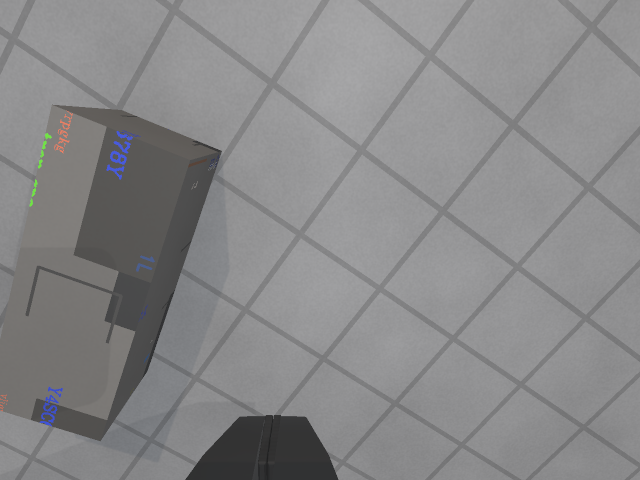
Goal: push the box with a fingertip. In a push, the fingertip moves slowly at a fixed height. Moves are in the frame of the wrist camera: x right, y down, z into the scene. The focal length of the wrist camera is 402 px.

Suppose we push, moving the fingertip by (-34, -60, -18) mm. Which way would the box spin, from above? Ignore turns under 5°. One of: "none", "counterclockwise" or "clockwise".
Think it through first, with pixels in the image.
The push goes from (273, 425) to (117, 199).
In the image, it goes mostly up.
The center of mass is at (111, 270). Projected to the push's height, it's at (101, 277).
The push's line passes right of the center of mass.
Pushing up, right of the center of mass, turns it counterclockwise.
Answer: counterclockwise

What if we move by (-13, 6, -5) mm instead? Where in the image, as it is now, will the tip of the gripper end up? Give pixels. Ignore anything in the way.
(222, 458)

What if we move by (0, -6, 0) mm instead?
(273, 402)

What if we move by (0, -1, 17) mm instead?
(279, 397)

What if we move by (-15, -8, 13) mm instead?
(228, 380)

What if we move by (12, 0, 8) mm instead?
(316, 414)
